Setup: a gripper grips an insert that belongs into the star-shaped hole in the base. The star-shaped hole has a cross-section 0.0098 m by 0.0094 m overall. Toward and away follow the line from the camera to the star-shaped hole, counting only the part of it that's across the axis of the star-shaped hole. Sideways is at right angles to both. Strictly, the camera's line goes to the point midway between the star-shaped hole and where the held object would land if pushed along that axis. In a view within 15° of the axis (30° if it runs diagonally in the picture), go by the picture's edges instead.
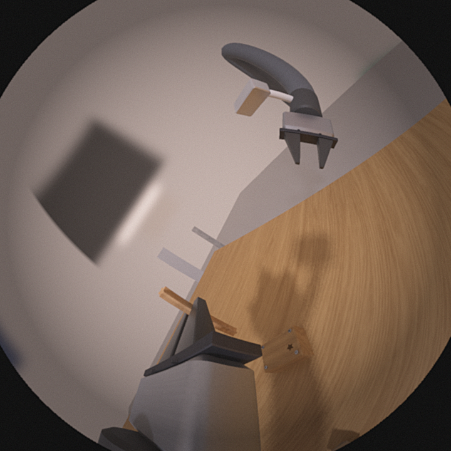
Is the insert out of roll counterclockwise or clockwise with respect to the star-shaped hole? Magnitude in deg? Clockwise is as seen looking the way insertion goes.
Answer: Can't tell exactly from this view: probably between 37° clockwise and 6° counterclockwise. A closer look or another angle would help.
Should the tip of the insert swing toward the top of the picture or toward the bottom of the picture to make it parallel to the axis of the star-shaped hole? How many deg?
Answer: Up, 4°
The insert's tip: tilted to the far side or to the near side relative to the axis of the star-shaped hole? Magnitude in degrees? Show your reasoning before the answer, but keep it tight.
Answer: If it were straight, the insert would be seen about 58° from end-on
It's seen about 41° from end-on
Its tail end leans 58 - 41 = 17° to the near side, so its tip points to the far side
=> Far side, 17°
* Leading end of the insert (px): (234, 332)
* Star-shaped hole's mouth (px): (290, 347)
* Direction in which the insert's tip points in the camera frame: [0.63, 0.69, 0.35]
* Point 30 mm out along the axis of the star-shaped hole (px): (272, 343)
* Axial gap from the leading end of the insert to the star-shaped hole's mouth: 77.9 mm
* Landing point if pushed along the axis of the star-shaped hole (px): (288, 345)
